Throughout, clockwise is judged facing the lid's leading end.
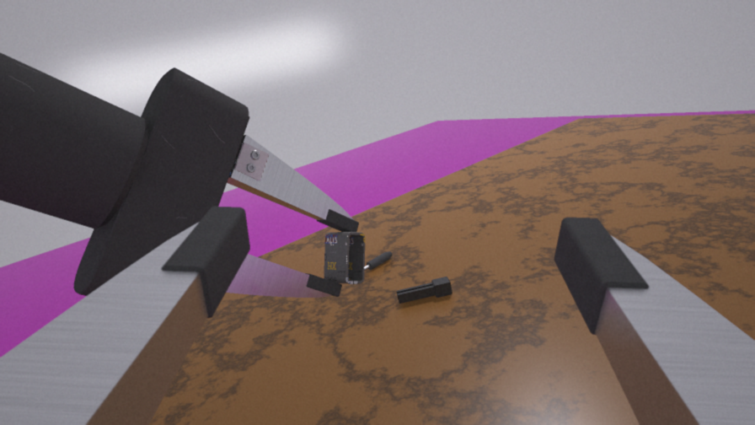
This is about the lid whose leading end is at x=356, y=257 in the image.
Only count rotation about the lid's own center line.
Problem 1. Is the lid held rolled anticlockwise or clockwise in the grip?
Anticlockwise
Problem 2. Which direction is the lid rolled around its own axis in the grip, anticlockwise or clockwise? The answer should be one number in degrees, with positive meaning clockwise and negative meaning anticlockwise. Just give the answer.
-16
